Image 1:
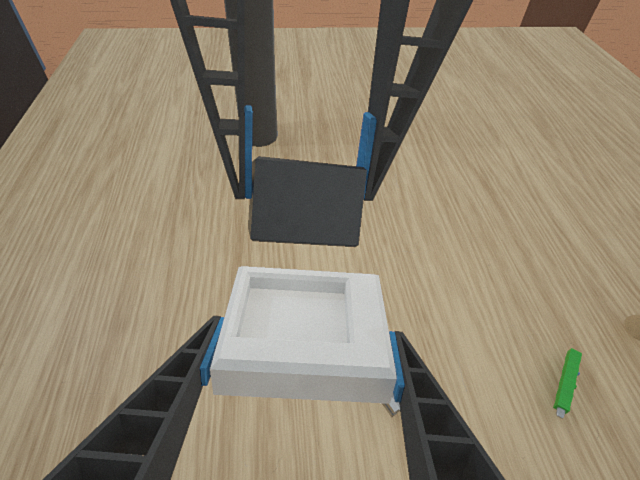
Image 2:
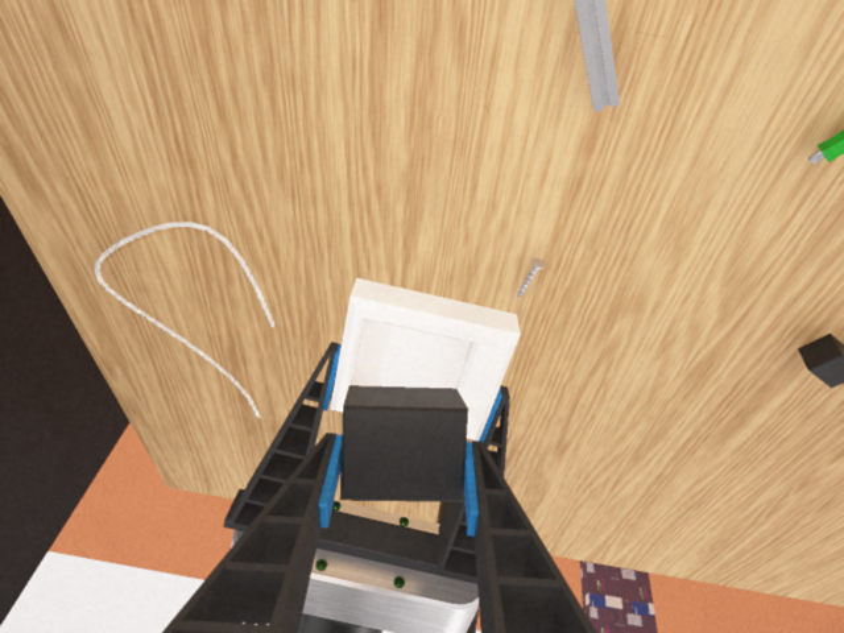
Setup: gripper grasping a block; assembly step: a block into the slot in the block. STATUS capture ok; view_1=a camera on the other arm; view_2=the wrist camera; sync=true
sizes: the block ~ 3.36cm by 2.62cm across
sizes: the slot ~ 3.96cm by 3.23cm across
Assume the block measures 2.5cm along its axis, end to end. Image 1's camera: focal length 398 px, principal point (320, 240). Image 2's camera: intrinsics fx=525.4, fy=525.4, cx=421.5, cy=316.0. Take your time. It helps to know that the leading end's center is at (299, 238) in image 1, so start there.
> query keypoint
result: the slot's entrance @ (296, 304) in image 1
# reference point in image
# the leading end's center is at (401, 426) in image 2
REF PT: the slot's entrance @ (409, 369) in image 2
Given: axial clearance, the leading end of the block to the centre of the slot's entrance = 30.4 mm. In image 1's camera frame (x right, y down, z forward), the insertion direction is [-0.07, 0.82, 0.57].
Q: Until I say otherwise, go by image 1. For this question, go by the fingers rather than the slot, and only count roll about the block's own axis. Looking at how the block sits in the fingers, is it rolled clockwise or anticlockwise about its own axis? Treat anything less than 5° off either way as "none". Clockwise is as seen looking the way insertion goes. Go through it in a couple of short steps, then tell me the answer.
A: Across its leading end, its midline runs from (251, 235) to (344, 241)
Square in the fingers, that would run from (251, 235) to (345, 241)
So it's rolled about 1° anticlockwise
Final answer: none
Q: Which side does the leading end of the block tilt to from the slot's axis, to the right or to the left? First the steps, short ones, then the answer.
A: Leading end at (299, 238)
20 mm back along its center line: (304, 178)
If it were straight, that would be at (302, 184)
The difference has a component of 2.1 px to the right
At about 3.15 px/mm, that's 2.1 / 3.15 = 0.7 mm
Its rear end leans asin(0.7 / 20) = 2° that way, so its leading end points to the left
Final answer: Left
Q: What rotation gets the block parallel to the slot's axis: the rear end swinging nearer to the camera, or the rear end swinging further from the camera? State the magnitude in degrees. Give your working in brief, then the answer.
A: If it were straight, the block would be seen about 56° from end-on
It's seen about 82° from end-on
Its rear end leans 82 - 56 = 26° further from the camera, so its leading end points nearer to the camera
Final answer: Nearer, 26°
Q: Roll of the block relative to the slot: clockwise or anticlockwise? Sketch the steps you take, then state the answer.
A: Across its leading end, its midline runs from (251, 235) to (344, 241)
Matched to the slot, that would run from (251, 234) to (346, 242)
So it's rolled about 10° anticlockwise
Final answer: Anticlockwise
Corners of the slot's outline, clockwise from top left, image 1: (250, 274), (346, 280), (350, 340), (235, 334)
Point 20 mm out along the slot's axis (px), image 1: (298, 262)
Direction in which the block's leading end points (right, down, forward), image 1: [-0.09, 0.99, 0.14]
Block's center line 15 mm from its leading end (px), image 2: (403, 443)
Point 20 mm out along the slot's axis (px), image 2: (404, 405)
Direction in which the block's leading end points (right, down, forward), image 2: [-0.07, -0.10, 0.99]
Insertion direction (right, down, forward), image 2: [0.06, -0.51, 0.86]
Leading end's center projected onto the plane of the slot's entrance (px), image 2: (409, 369)
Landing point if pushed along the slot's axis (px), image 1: (295, 304)
